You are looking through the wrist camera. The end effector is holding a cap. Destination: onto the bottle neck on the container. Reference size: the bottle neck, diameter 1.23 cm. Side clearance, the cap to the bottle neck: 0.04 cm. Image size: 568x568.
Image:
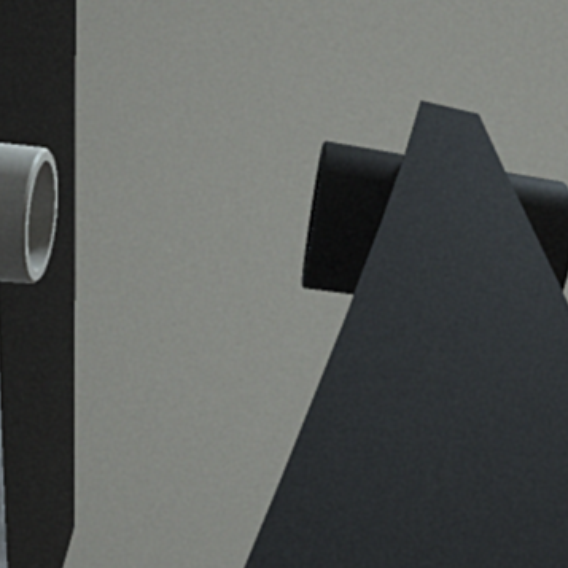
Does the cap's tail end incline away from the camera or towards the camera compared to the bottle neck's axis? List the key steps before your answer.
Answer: If it were straight, the cap would be seen about 95° from end-on
It's seen about 92° from end-on
Its tail end leans 95 - 92 = 3° towards the camera, so its leading end points away from the camera
=> towards
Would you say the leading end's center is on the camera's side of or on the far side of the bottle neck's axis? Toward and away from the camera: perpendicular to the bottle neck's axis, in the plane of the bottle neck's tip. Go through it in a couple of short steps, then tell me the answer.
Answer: Leading end at (312, 214), bottle neck at (42, 215)
Gap along the axis ≈ 24.2 mm
Pushed straight on, it lands at (55, 190)
Its miss has a component of 10.5 px away from the camera
Scale that way ≈ 2.39 px/mm
Offset = 10.5 / 2.39 = 4.4 mm
=> far side
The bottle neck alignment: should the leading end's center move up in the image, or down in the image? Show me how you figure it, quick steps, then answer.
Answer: Leading end at (312, 214), bottle neck at (42, 215)
Gap along the axis ≈ 24.2 mm
Pushed straight on, it lands at (55, 190)
Its miss has a component of 26.9 px up in the image
Scale that way ≈ 10.72 px/mm
Offset = 26.9 / 10.72 = 2.5 mm
=> down
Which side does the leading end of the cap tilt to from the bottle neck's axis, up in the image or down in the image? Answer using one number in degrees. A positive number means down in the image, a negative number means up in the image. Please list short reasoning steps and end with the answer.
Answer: Leading end at (312, 214)
20 mm back along its center line: (494, 241)
If it were straight, that would be at (492, 231)
The difference has a component of 10.1 px down in the image
At about 8.93 px/mm, that's 10.1 / 8.93 = 1.1 mm
Its tail end leans asin(1.1 / 20) = 3° that way, so its leading end points up in the image
=> -3
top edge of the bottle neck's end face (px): (48, 148)
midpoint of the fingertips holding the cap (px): (416, 201)
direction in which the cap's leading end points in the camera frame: [-0.96, -0.14, -0.25]
